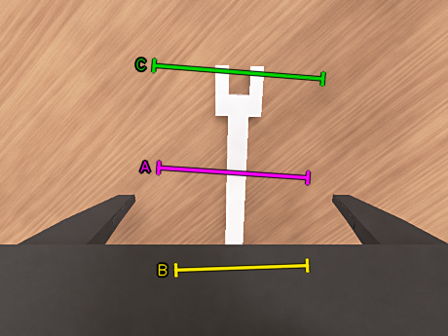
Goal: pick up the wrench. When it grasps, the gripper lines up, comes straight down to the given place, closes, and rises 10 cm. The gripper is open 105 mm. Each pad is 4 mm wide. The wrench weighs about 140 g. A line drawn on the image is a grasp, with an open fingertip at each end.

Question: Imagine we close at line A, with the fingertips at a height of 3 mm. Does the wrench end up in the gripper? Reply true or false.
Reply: true
